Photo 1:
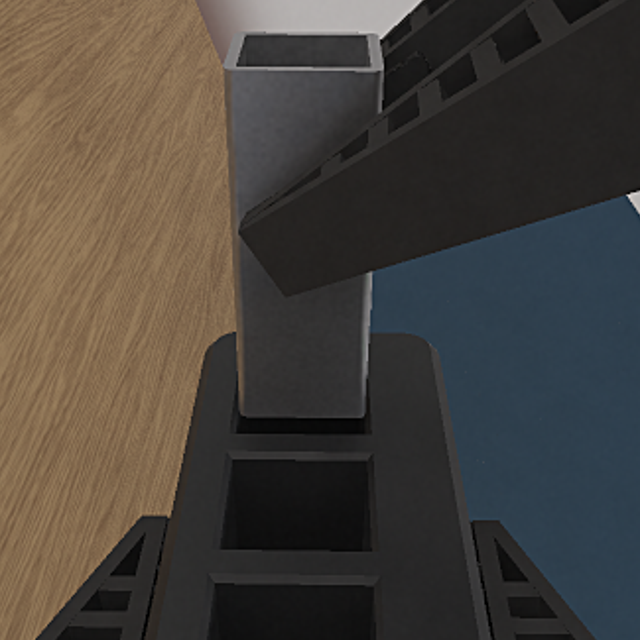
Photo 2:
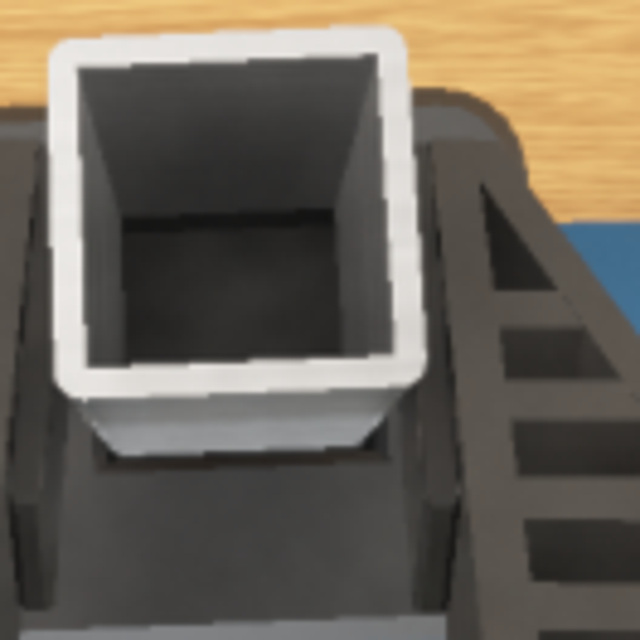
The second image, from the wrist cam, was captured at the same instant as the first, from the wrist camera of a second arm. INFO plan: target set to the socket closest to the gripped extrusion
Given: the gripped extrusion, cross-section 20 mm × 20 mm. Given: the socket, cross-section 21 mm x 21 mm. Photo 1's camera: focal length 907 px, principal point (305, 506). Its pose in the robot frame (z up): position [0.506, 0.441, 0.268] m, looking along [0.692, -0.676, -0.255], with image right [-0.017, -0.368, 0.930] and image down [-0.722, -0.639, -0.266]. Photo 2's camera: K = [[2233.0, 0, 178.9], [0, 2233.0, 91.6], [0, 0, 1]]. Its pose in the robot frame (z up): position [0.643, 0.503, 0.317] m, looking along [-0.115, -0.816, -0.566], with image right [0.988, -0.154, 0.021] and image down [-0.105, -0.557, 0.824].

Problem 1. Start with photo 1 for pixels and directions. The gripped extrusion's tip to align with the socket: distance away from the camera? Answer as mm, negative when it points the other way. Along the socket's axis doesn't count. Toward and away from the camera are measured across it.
0
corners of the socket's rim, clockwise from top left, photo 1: (244, 362), (362, 364), (366, 431), (235, 430)
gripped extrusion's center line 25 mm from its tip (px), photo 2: (232, 275)
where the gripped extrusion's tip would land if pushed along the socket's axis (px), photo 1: (303, 396)
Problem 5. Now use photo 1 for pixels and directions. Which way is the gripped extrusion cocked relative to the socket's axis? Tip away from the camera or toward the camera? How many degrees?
0 deg
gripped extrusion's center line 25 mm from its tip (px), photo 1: (304, 241)
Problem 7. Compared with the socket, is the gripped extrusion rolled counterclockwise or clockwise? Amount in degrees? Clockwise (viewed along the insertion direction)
0 deg
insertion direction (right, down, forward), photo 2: [0.02, 0.22, 0.97]
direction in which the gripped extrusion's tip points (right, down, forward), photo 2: [0.02, 0.22, 0.98]
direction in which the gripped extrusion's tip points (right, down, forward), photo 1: [-0.01, 0.77, 0.64]
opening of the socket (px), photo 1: (302, 395)
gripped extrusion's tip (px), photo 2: (232, 319)
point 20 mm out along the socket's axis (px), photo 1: (301, 286)
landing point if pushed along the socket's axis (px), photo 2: (232, 323)
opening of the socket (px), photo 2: (234, 320)
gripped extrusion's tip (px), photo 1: (303, 384)
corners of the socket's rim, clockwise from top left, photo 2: (97, 194), (361, 183), (376, 450), (105, 461)
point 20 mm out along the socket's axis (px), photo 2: (235, 285)
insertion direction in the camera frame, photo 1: [0.00, 0.77, 0.64]
